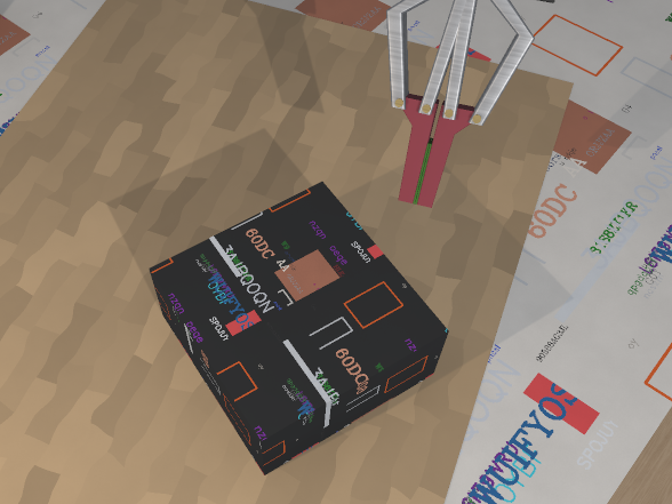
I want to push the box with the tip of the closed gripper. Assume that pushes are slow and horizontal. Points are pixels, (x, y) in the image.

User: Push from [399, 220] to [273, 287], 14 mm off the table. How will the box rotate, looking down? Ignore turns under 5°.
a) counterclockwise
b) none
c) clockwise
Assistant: a
